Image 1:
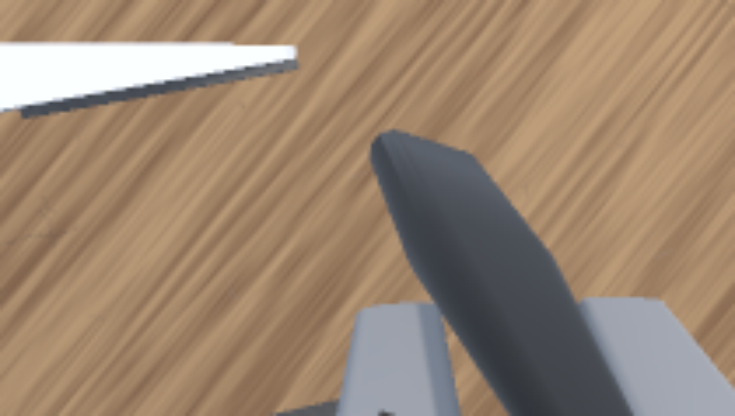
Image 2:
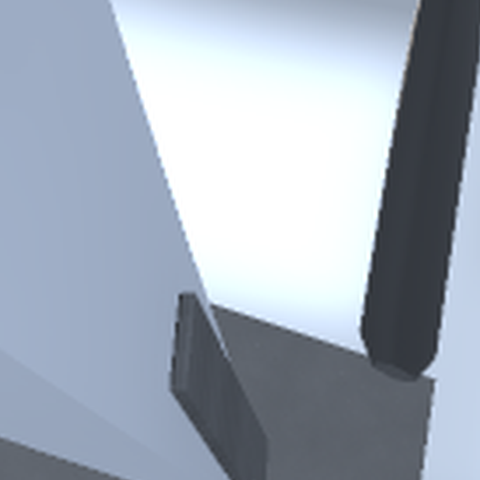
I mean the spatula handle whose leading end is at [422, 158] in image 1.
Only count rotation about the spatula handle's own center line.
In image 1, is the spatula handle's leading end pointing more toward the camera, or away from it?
away
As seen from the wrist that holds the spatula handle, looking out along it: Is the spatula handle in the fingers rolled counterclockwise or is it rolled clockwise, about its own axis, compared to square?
clockwise
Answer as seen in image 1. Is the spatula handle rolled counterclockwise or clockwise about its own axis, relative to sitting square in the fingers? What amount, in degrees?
19° clockwise
